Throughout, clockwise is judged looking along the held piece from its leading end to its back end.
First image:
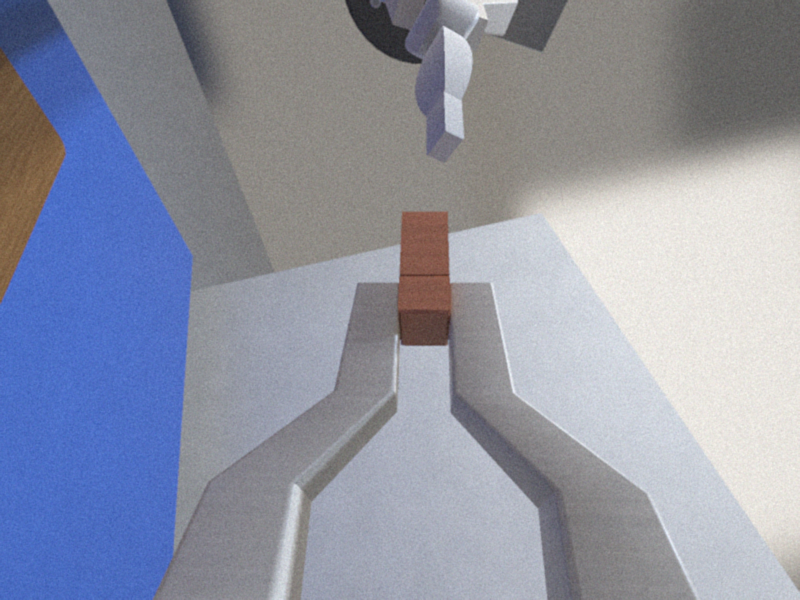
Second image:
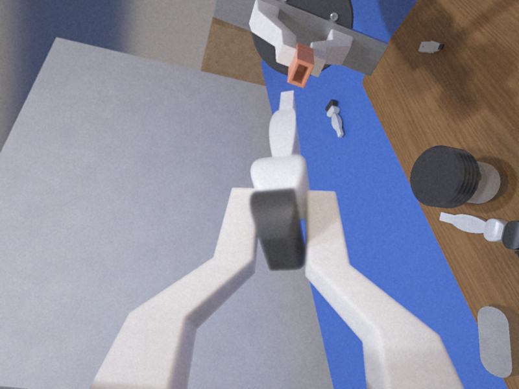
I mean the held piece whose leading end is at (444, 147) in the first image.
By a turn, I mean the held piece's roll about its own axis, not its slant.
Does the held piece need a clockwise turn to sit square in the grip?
no
